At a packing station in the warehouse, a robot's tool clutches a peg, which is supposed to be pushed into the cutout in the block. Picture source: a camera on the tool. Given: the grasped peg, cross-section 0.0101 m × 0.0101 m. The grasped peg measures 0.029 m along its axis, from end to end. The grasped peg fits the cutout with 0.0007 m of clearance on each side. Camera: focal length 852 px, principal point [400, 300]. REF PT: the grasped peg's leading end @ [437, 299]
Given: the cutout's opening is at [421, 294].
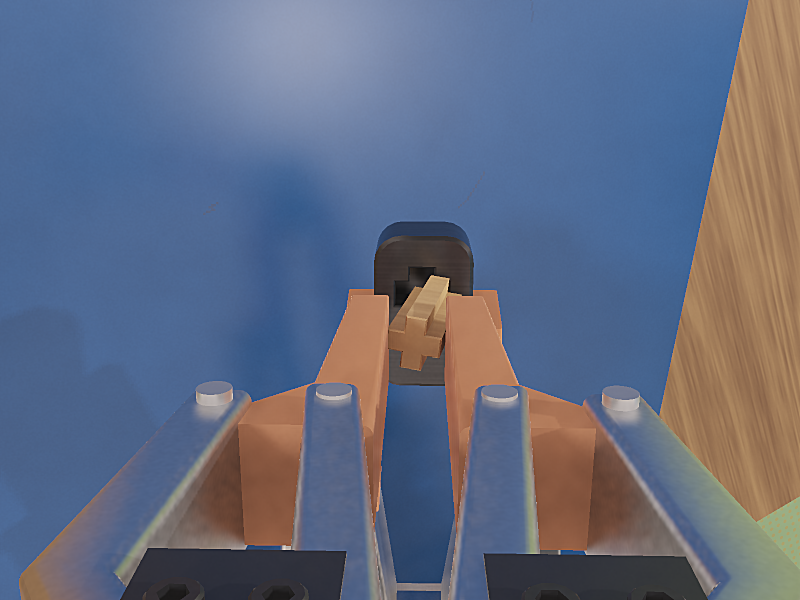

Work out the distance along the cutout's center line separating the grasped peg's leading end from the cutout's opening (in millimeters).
1

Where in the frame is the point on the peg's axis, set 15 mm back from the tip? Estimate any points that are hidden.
[425, 320]

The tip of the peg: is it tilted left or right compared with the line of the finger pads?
right

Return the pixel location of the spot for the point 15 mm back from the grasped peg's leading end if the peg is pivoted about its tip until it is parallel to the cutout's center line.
[438, 321]

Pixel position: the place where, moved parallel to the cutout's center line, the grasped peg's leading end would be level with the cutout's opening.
[437, 297]

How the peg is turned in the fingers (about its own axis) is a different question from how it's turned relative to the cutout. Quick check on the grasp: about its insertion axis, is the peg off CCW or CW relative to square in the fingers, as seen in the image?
CW

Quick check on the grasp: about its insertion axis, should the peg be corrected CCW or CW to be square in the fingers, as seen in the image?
CCW

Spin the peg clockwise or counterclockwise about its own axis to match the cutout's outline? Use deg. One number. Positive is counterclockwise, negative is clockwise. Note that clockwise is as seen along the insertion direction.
6.7

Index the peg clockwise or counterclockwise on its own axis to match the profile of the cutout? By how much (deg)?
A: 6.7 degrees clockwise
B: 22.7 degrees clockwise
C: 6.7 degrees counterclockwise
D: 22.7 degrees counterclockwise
C

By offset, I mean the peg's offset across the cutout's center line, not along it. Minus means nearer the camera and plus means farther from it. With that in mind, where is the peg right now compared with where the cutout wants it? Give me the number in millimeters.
+1 mm

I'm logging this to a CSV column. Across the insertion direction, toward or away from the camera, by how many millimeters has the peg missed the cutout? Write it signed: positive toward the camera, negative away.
-1

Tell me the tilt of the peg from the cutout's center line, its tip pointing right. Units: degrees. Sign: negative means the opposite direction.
9.8
